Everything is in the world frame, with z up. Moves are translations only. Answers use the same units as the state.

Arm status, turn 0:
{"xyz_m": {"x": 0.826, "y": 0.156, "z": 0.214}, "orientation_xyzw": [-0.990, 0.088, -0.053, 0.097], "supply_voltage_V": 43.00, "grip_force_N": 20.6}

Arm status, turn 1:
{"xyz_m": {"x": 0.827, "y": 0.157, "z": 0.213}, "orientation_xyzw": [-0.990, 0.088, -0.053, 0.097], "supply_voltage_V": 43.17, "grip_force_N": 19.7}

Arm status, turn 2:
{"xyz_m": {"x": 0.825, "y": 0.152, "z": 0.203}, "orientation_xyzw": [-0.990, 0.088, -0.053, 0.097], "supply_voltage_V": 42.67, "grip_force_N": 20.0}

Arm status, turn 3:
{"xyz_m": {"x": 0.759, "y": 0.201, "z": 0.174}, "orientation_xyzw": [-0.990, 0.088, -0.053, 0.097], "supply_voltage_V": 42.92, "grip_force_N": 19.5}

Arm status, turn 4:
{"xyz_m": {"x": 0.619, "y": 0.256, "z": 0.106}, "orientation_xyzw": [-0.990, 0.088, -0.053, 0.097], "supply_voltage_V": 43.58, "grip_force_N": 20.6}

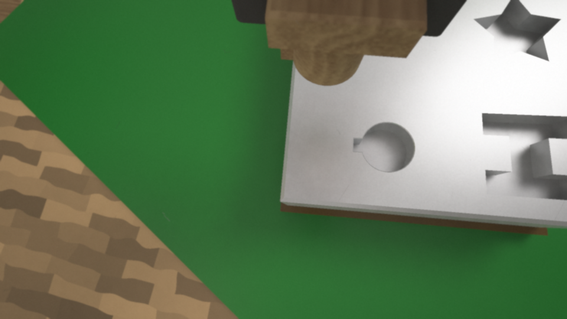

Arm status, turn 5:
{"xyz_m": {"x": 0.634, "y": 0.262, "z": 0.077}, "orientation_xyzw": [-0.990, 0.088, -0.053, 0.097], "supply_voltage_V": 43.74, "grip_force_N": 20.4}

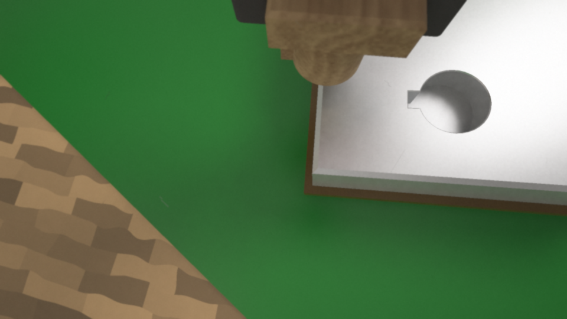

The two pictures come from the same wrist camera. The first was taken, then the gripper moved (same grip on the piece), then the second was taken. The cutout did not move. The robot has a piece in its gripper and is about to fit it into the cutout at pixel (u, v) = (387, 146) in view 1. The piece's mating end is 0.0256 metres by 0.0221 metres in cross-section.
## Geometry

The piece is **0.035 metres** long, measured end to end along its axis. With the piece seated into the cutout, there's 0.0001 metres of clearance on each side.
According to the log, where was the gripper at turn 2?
{"x": 0.825, "y": 0.152, "z": 0.203}
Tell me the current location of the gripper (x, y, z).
{"x": 0.634, "y": 0.262, "z": 0.077}
